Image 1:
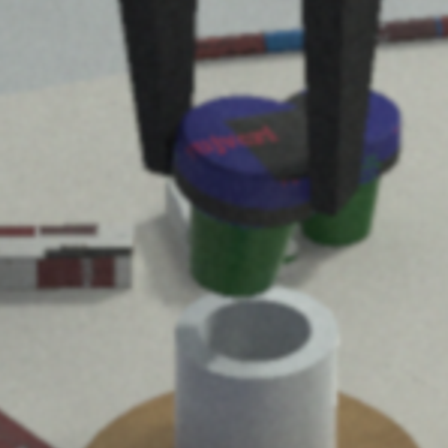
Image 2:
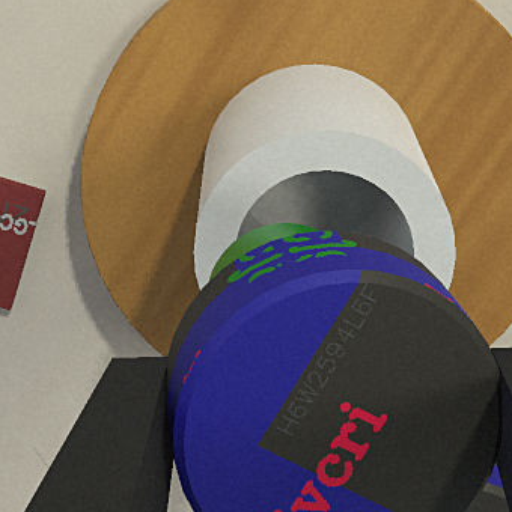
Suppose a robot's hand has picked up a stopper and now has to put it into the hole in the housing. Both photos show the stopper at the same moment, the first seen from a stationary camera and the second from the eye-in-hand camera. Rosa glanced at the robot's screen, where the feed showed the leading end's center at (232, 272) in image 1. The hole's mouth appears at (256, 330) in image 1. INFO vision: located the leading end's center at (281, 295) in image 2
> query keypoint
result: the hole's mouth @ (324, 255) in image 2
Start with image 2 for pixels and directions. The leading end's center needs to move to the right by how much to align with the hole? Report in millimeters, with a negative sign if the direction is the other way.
6.3
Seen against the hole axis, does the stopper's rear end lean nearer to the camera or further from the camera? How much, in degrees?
1 degree nearer
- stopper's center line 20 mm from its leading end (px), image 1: (246, 197)
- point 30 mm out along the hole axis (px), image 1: (257, 215)
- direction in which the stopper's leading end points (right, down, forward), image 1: [-0.19, 0.92, 0.35]
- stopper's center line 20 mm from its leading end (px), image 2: (311, 362)
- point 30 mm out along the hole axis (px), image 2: (338, 354)
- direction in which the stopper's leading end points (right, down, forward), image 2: [-0.13, -0.20, 0.97]
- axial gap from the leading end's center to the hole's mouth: 13.3 mm
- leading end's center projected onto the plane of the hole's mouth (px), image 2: (279, 255)
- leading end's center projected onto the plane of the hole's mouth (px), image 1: (231, 322)
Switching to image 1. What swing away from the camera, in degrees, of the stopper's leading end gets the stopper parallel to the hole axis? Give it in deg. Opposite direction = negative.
-3
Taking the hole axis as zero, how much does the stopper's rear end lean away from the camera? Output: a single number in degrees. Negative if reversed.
-3
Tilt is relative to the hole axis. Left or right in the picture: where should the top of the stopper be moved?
Left
